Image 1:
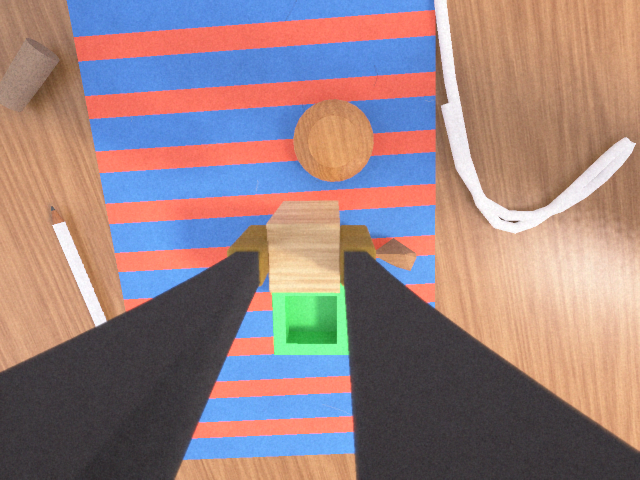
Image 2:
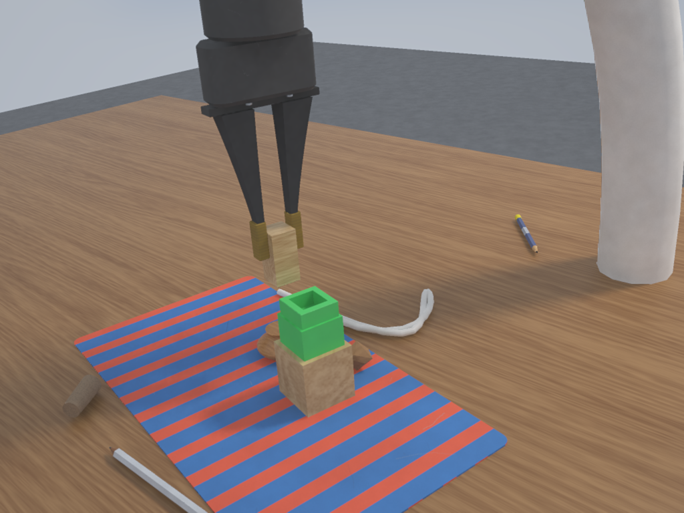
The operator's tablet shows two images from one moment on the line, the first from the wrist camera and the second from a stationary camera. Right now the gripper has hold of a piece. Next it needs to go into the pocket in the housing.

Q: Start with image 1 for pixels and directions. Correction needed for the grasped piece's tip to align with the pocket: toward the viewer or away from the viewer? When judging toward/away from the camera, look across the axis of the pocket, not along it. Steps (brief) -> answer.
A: Image 1: tip at (311, 227), pocket at (311, 320)
Image 2: tip at (282, 279), pocket at (308, 299)
Let g be the gap along the axis, d the offset away from image 1's camera, and s the offset to the right in image 1
s ≈ -6.1 mm
In image 1 it looks -37.3 mm out along the axis: 0.42 g + 0.91 d + 0.03 s = -37.3
In image 2 it looks 19.2 mm out along the axis: 0.88 g - 0.45 d + 0.16 s = 19.2
Solving: g = 1.7 mm, d = -41.6 mm
Answer: Away

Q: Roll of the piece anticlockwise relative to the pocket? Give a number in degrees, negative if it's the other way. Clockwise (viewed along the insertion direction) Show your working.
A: Across its tip, its midline runs from (284, 227) to (338, 227)
Matched to the pocket, that would run from (284, 227) to (338, 227)
So it's rolled about 0°
Answer: 0
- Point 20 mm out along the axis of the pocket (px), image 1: (308, 341)
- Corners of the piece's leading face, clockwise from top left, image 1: (283, 200), (338, 200), (338, 253), (285, 253)
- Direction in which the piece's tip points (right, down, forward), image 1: [0.02, -0.25, 0.97]
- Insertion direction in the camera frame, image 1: [0.02, -0.25, 0.97]
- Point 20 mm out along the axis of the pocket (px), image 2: (306, 277)
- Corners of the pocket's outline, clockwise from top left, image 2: (288, 299), (312, 290), (328, 300), (303, 309)
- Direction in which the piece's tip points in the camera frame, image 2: [0.06, 0.90, 0.43]
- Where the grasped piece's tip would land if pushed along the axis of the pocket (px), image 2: (282, 281)
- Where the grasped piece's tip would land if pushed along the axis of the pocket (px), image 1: (311, 226)

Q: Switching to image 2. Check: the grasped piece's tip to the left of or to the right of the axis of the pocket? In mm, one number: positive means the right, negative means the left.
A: -19.1

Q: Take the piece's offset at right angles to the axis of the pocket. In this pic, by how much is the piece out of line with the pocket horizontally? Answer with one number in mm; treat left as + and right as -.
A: +19.1 mm
